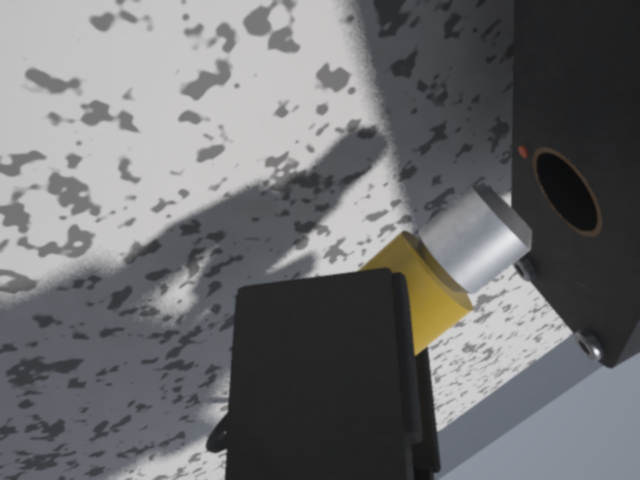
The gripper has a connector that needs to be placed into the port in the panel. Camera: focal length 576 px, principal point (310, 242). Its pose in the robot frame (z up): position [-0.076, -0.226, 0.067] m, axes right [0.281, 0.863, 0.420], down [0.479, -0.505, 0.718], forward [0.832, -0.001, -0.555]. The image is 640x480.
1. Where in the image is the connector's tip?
(510, 208)
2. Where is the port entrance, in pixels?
(565, 192)
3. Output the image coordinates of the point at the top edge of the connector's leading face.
(490, 185)
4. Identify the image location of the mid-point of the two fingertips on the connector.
(340, 319)
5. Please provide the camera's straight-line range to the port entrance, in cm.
9.1 cm
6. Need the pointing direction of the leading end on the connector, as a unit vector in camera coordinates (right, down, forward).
[0.69, -0.65, -0.31]
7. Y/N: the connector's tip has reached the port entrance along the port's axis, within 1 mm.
no
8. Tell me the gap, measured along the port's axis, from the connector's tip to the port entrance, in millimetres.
7.6
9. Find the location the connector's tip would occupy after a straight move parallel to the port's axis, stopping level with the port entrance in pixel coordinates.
(555, 181)
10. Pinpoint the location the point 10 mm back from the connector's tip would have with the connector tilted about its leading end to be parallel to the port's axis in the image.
(451, 242)
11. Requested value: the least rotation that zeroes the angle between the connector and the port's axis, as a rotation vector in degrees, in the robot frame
[0, 0, -22]
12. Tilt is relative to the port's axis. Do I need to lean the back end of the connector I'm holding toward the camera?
Yes.
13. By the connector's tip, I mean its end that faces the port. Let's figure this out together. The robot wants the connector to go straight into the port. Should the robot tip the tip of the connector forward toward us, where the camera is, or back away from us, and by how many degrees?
Back away from us, 19.6 degrees.
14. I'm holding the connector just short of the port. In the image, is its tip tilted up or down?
Up
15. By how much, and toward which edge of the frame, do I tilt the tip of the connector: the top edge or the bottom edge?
9.7° toward the bottom edge
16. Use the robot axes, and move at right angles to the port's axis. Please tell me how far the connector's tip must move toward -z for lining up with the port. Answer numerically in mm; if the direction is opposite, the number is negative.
-2.1
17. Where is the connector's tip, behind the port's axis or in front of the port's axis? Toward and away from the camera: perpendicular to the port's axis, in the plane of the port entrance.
behind
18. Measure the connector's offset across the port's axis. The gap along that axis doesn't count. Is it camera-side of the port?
No.
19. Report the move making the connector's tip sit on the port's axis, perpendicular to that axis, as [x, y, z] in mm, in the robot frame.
[0.2, 0.0, 2.1]
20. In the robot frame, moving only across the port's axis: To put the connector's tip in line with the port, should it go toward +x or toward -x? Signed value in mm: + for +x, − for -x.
0.2
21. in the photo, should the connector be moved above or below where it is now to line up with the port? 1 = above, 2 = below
2
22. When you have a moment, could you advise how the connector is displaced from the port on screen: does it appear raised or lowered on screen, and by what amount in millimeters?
Raised, 2.0 mm
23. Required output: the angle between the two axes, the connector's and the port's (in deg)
21.8
